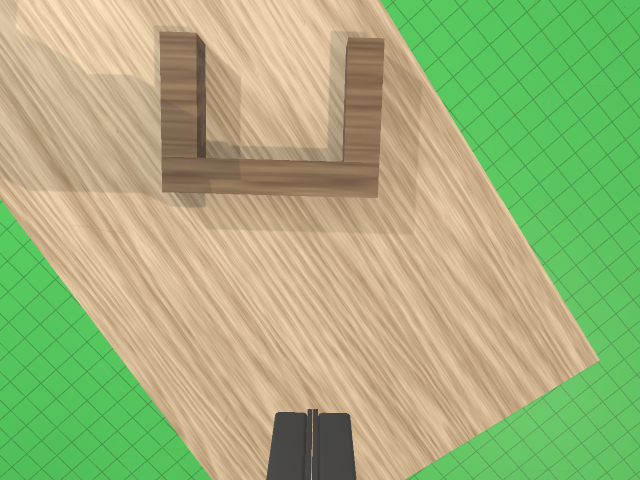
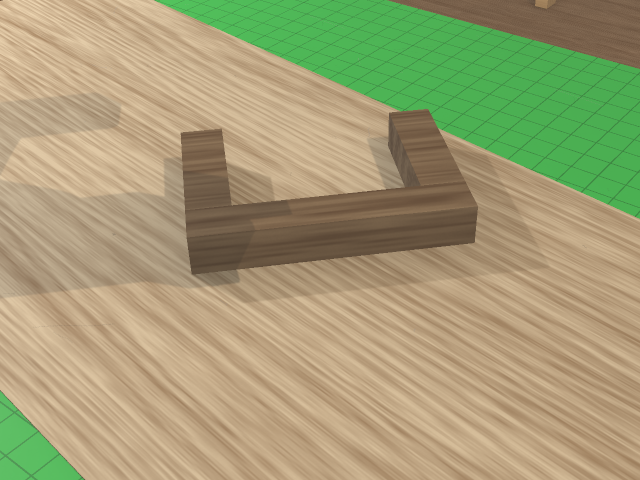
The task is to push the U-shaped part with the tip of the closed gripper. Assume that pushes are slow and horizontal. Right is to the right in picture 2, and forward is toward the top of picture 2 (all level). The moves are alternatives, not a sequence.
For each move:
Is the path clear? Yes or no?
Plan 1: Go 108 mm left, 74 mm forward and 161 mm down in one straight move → No
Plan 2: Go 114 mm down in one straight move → Yes
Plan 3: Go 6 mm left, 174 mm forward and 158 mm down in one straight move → No
